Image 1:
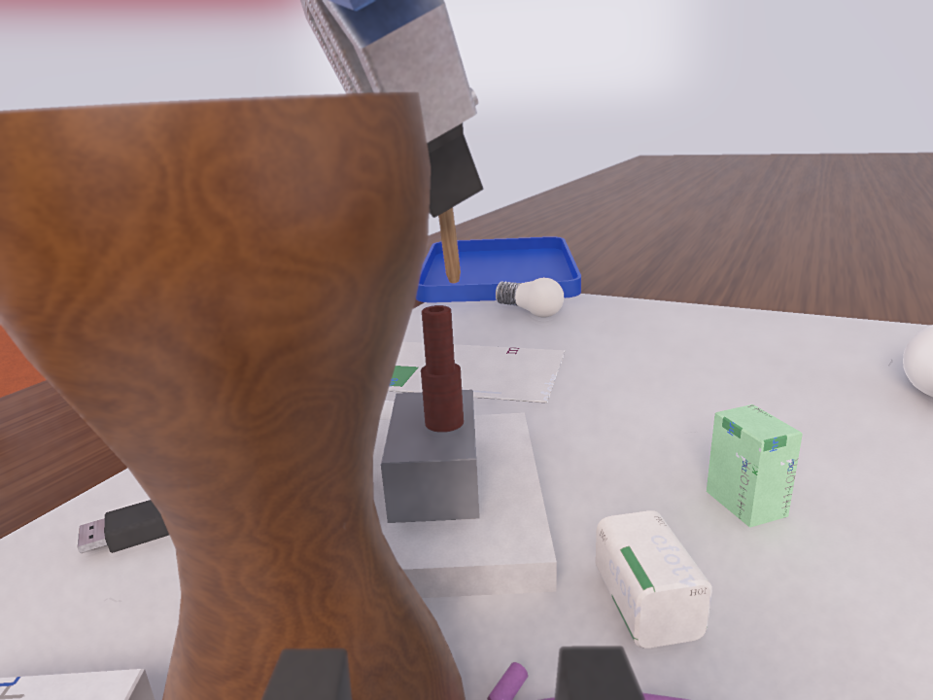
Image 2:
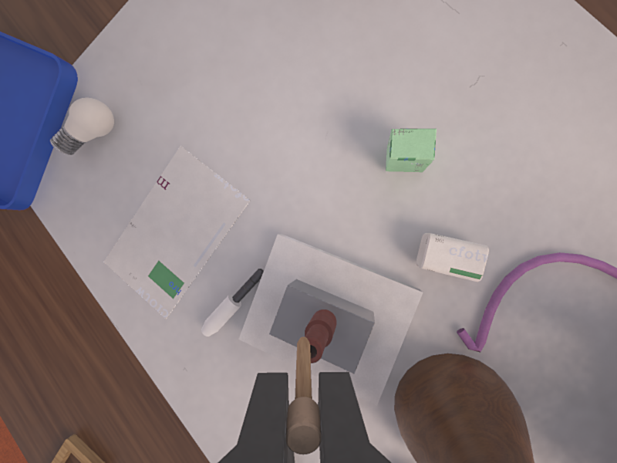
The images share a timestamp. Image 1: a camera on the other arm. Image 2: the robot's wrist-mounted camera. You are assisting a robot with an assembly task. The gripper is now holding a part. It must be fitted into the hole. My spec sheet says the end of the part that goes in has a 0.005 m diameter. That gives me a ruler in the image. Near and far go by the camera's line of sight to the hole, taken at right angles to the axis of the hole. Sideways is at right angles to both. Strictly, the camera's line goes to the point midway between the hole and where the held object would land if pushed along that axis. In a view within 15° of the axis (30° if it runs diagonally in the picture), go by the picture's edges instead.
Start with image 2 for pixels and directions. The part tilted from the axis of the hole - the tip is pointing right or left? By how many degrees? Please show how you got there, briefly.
Tip at (303, 340)
30 mm back along its center line: (303, 389)
If it were straight, that would be at (283, 376)
The difference has a component of 24.4 px right
At about 3.38 px/mm, that's 24.4 / 3.38 = 7.2 mm
Its rear end leans asin(7.2 / 30) = 14° that way, so its tip points left
Answer: Left, 14°
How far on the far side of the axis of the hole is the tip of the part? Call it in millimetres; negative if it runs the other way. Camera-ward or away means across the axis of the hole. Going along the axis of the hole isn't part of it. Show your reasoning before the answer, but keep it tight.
Image 2: tip at (303, 340), hole at (310, 351)
Image 1: tip at (454, 280), hole at (436, 309)
Let g be the gap along the axis, d the offset away from image 2's camera, and s the offset to the right in image 2
s ≈ -4.6 mm
In image 2 it looks -2.3 mm out along the axis: 0.4 g + 0.91 d + 0.04 s = -2.3
In image 1 it looks 9.4 mm out along the axis: 0.95 g + 0.05 d - 0.3 s = 9.4
Solving: g = 8.8 mm, d = -6.2 mm
Answer: -6.2
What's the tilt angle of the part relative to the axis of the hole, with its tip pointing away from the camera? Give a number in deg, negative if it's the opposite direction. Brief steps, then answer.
Tip at (303, 340)
30 mm back along its center line: (303, 389)
If it were straight, that would be at (283, 376)
The difference has a component of 2.6 px away from the camera
At about 3.18 px/mm, that's 2.6 / 3.18 = 0.8 mm
Its rear end leans asin(0.8 / 30) = 2° that way, so its tip points towards the camera
Answer: -2
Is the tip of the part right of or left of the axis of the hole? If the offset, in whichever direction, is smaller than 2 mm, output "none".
Left
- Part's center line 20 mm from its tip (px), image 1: (447, 226)
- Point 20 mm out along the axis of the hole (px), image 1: (432, 252)
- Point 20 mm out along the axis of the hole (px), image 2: (300, 373)
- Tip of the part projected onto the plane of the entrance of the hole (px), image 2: (307, 333)
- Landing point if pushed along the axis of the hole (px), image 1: (455, 305)
